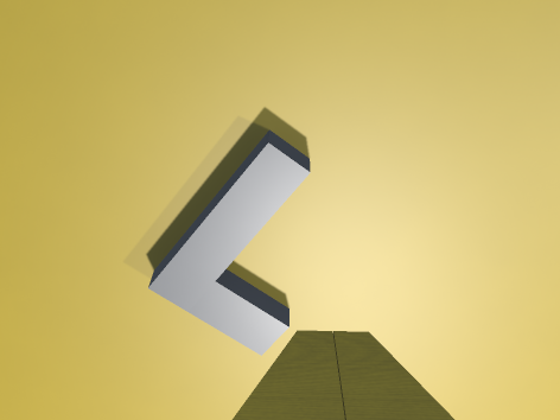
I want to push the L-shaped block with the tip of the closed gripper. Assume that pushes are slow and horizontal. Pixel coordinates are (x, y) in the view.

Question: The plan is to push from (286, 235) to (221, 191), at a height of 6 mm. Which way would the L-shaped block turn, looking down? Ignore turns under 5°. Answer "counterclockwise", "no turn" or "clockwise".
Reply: counterclockwise
